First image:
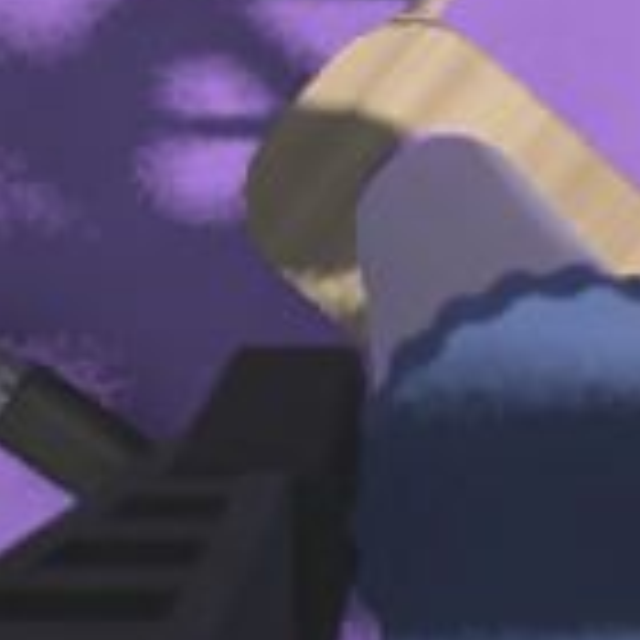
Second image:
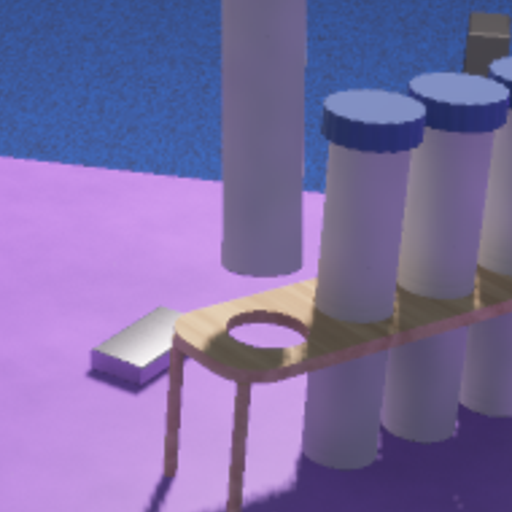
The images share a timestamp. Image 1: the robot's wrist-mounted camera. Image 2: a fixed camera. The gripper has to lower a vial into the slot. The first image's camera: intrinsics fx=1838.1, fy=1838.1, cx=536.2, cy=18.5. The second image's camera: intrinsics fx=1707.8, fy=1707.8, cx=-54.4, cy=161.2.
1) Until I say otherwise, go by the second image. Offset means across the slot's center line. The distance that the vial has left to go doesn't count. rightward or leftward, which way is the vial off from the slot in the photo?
leftward
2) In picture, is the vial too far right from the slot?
No
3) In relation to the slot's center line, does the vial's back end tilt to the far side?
yes
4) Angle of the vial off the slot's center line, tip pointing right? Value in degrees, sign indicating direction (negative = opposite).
+4
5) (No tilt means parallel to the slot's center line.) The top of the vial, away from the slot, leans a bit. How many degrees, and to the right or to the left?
4° to the left
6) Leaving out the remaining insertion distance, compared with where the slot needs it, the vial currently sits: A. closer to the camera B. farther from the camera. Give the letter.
B
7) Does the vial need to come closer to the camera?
Yes.
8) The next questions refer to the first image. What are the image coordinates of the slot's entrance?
[445, 220]
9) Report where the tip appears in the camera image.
[450, 229]
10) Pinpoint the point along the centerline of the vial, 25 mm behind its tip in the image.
[464, 259]
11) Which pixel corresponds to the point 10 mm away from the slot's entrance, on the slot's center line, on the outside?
[438, 237]
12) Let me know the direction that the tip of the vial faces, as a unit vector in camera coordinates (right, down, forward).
[-0.12, -0.04, 0.99]
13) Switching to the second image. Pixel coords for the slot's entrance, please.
[267, 328]
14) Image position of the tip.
[261, 268]
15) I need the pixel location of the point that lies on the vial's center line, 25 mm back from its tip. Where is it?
[262, 195]
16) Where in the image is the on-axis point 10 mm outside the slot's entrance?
[269, 302]
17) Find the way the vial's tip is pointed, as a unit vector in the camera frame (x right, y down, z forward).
[0.03, 0.98, 0.19]
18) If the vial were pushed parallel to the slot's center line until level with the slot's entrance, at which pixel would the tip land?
[257, 323]
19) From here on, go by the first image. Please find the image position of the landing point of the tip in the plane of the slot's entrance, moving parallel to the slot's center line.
[462, 195]
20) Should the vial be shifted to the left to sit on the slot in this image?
Yes
